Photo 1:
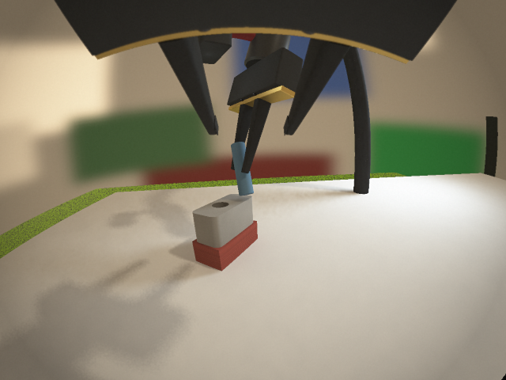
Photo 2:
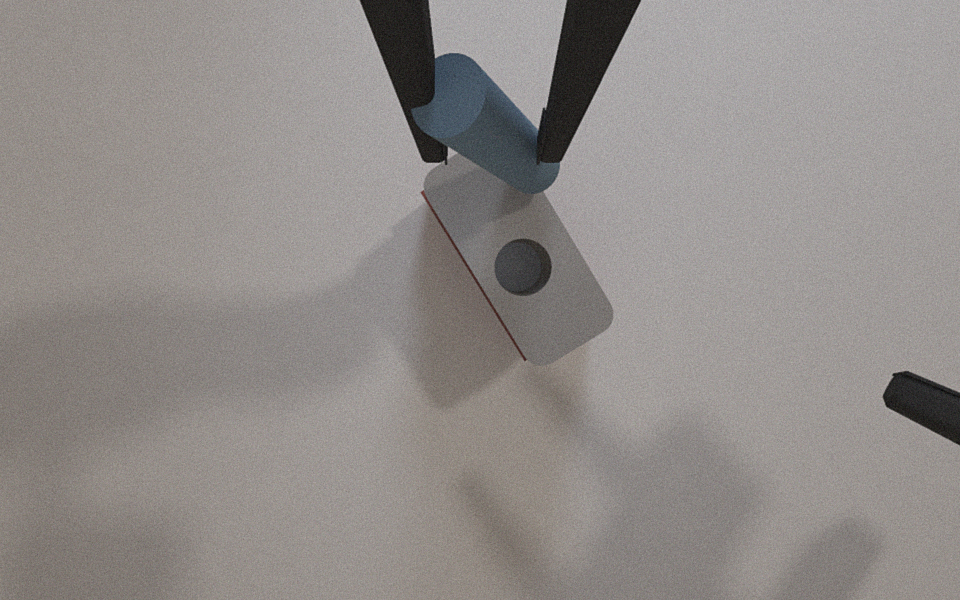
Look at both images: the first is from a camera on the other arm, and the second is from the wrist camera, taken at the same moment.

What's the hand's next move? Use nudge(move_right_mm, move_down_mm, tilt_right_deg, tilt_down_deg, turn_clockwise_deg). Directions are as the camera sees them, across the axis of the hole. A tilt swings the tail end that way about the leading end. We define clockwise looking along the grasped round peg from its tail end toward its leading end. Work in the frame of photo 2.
nudge(-2.6, 33.3, 23, 4, 0)
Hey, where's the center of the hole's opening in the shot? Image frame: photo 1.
(220, 204)
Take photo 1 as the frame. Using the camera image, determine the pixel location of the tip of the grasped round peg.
(246, 194)
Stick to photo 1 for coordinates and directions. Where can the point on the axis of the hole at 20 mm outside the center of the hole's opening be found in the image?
(218, 188)
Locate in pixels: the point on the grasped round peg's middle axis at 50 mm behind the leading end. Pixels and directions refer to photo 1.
(239, 154)
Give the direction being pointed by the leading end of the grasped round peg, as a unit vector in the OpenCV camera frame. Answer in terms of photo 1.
[0.17, 0.97, -0.14]
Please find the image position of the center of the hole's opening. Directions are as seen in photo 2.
(523, 267)
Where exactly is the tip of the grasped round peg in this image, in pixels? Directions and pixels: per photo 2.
(533, 166)
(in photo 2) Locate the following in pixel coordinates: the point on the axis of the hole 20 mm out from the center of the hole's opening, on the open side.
(528, 267)
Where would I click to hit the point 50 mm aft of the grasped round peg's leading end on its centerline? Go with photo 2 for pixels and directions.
(473, 117)
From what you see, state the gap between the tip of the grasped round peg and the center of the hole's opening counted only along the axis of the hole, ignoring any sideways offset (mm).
7.2 mm
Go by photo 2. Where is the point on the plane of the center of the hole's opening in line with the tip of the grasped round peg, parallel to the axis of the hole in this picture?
(531, 170)
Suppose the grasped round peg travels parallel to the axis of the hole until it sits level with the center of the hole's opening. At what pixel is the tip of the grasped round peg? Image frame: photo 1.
(246, 200)
